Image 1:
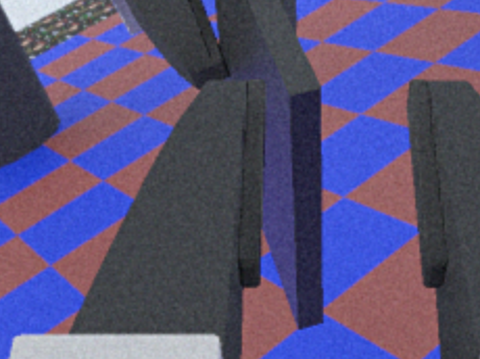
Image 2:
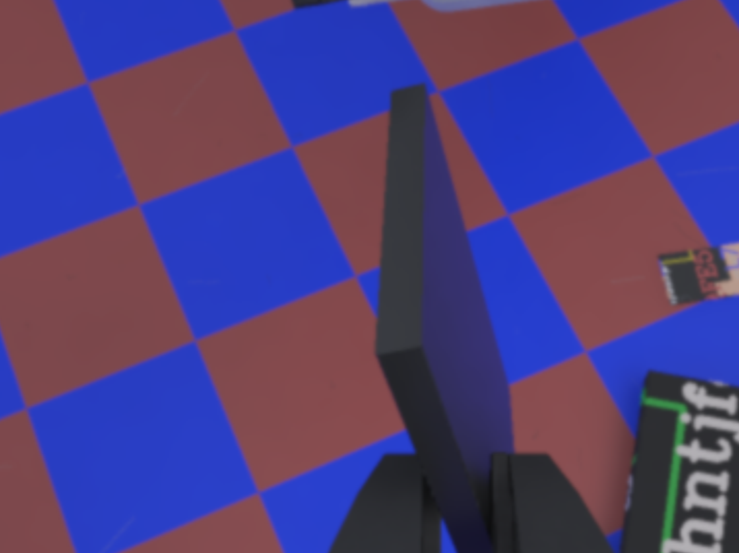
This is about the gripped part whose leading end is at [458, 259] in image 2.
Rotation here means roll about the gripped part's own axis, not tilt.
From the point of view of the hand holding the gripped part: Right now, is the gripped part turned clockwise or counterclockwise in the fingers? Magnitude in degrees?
14° counterclockwise
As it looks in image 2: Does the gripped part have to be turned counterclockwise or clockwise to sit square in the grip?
Clockwise
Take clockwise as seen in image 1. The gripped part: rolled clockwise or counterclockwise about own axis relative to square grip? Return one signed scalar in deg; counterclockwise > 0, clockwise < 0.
-14
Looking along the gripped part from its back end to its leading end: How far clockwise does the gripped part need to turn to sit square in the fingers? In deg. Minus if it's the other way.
14
